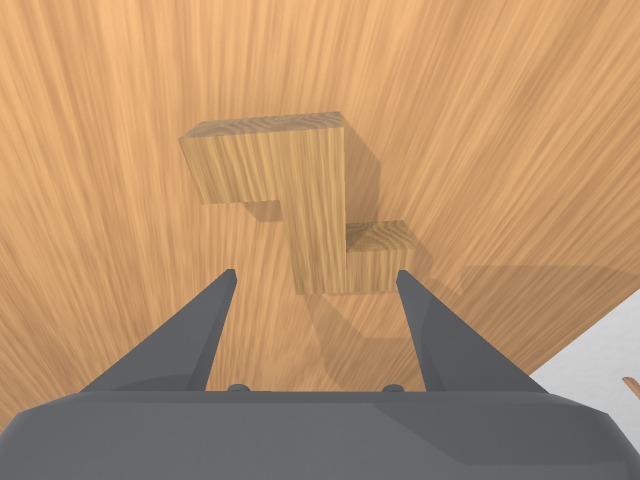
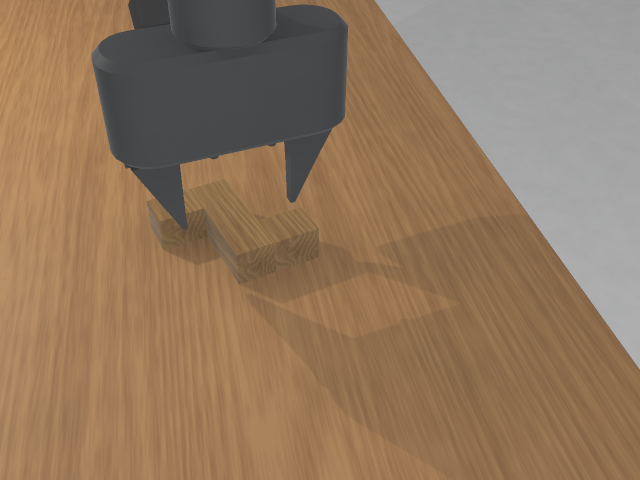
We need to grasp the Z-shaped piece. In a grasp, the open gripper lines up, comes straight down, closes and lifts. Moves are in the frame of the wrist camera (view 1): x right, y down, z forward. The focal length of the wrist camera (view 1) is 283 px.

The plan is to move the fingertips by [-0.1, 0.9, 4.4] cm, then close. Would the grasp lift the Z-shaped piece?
No

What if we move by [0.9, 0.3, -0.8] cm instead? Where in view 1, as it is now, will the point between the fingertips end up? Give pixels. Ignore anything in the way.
[339, 284]

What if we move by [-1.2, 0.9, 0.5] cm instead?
[288, 294]

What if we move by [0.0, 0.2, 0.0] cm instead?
[316, 280]

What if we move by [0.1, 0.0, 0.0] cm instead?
[319, 275]
